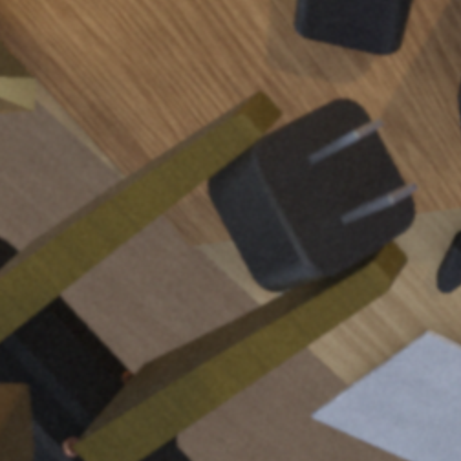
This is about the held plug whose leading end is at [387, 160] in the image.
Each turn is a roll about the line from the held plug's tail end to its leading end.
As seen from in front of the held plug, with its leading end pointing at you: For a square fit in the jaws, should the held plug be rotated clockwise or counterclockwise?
Counterclockwise
